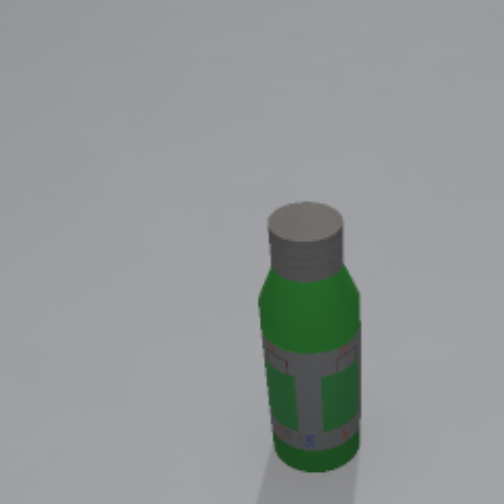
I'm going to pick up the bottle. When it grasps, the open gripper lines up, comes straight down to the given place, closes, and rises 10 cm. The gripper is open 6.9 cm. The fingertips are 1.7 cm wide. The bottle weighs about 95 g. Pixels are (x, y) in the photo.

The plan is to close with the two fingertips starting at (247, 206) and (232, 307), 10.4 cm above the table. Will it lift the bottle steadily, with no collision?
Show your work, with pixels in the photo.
Way in: clear.
Between the pads: nothing. They close 0.3 cm to the side of it.
Answer: No.
